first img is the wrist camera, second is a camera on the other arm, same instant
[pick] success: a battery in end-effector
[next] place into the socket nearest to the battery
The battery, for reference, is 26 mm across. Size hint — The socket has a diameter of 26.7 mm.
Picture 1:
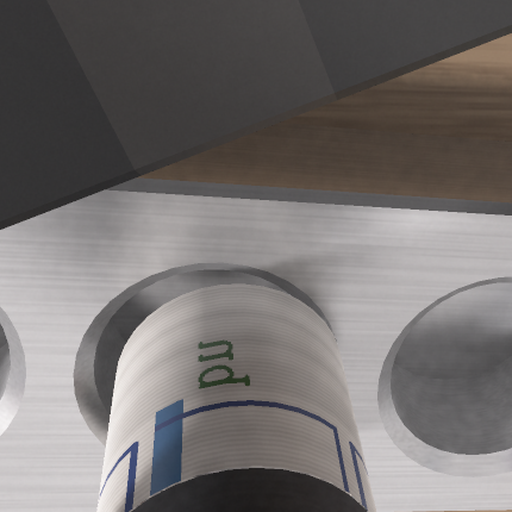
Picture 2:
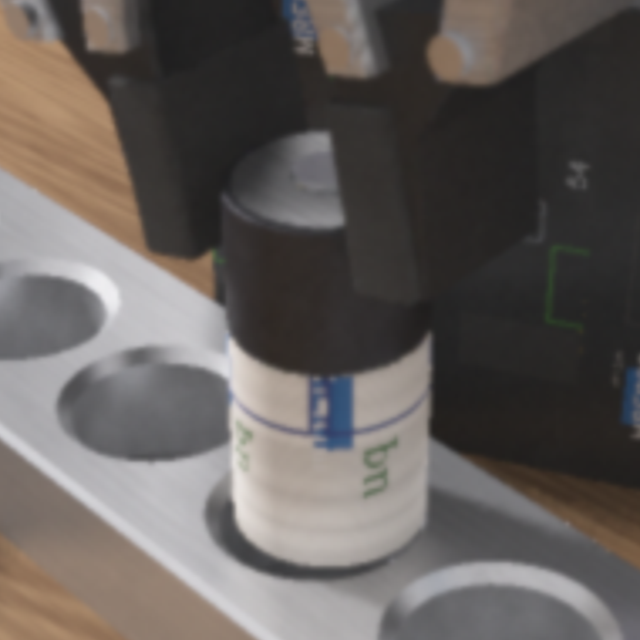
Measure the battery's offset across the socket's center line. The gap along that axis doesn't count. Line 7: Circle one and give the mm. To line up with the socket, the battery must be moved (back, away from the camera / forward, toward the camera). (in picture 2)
Back, away from the camera, 1.3 mm
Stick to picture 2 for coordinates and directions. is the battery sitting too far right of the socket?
yes
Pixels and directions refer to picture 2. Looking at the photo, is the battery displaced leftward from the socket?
No
